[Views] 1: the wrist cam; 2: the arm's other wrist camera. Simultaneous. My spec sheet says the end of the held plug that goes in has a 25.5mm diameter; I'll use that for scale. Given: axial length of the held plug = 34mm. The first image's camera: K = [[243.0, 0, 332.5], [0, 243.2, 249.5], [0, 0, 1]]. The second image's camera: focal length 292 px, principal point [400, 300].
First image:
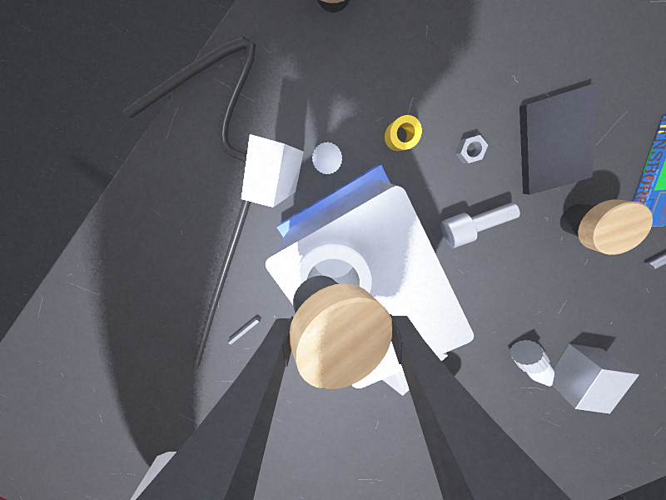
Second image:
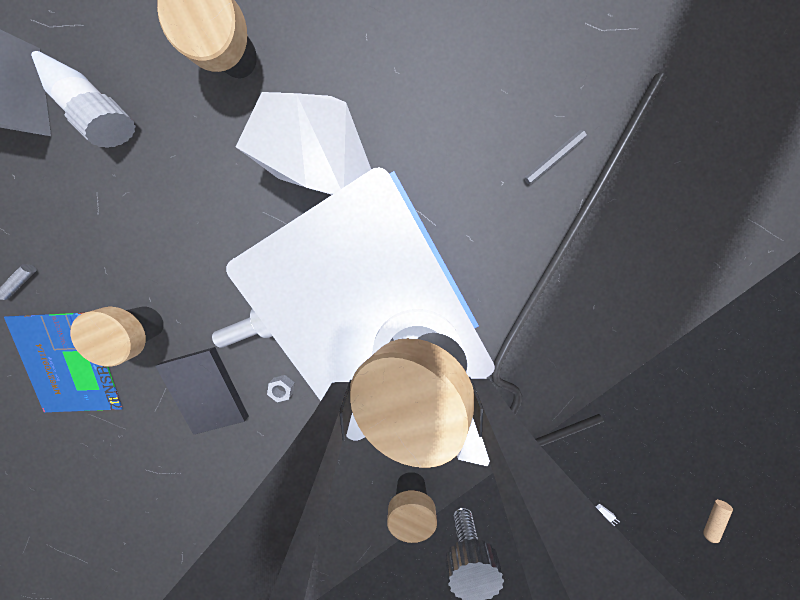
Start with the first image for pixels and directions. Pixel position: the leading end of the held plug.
[317, 298]

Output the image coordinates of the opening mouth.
[333, 283]

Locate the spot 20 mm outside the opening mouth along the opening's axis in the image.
[332, 305]

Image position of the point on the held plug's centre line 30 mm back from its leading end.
[344, 339]

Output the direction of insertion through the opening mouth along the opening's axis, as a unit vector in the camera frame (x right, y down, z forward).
[0.01, -0.33, 0.94]

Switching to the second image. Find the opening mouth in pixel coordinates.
[417, 355]

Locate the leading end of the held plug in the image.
[437, 360]

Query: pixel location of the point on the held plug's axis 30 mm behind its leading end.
[408, 405]

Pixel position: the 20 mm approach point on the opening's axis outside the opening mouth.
[419, 380]

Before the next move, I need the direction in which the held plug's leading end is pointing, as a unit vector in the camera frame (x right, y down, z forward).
[0.39, -0.24, 0.89]

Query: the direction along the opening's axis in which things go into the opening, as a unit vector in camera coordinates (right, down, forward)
[0.02, -0.26, 0.97]

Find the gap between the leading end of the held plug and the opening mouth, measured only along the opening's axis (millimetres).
10.1 mm

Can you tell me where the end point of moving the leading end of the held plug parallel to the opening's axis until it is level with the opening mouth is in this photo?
[434, 349]

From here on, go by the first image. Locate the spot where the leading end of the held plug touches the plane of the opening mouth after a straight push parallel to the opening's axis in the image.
[318, 287]

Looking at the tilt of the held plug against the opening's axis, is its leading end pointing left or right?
Left

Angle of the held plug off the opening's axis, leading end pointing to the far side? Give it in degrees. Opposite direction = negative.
3

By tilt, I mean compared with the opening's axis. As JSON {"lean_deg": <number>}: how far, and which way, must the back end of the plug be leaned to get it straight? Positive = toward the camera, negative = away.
{"lean_deg": -3}

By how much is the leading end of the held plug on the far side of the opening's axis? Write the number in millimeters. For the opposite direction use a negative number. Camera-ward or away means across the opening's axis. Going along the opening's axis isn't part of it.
3.2

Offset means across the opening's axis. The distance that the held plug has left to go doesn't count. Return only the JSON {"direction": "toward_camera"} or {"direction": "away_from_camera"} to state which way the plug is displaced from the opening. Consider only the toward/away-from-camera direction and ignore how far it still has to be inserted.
{"direction": "away_from_camera"}

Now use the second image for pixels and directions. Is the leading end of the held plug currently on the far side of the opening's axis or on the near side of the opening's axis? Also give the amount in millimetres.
Near side, 1.3 mm
